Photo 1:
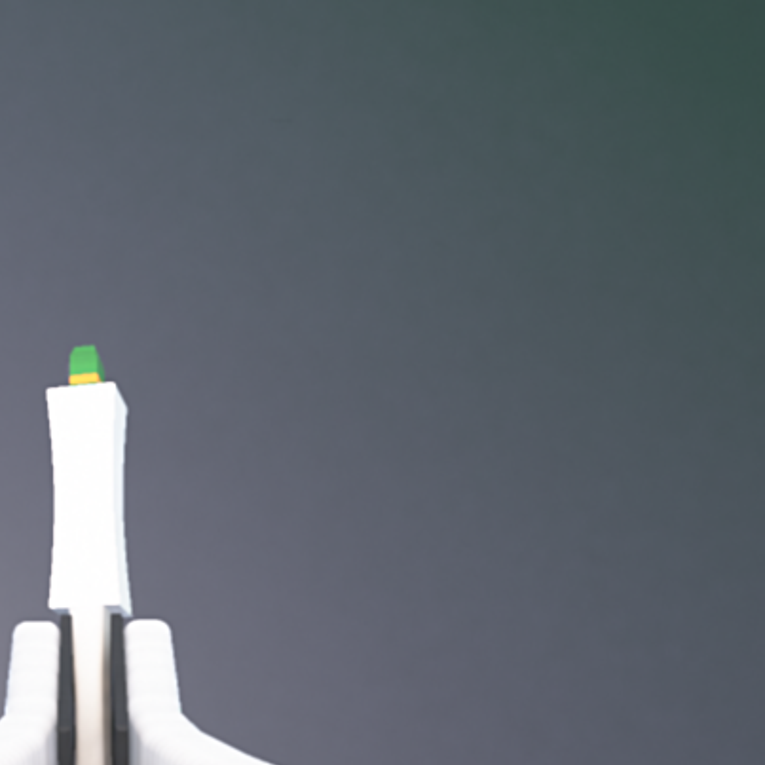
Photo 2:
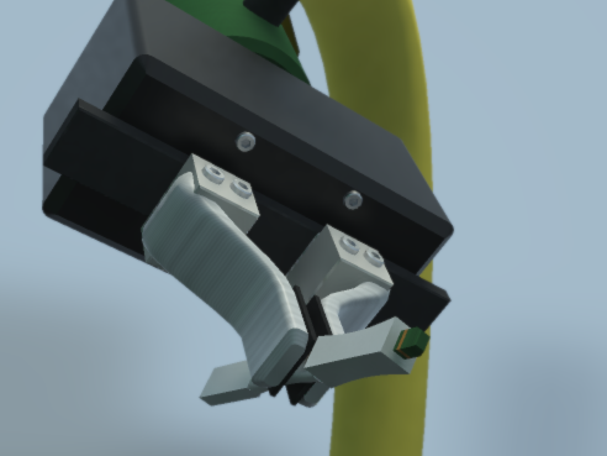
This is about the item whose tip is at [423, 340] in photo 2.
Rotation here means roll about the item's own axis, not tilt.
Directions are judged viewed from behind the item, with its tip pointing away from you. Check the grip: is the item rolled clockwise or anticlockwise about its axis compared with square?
Anticlockwise
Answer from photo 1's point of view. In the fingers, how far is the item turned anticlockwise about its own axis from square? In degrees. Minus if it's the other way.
12
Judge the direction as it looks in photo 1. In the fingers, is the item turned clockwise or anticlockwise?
Anticlockwise
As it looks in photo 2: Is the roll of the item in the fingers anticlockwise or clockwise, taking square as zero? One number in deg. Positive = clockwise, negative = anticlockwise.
12
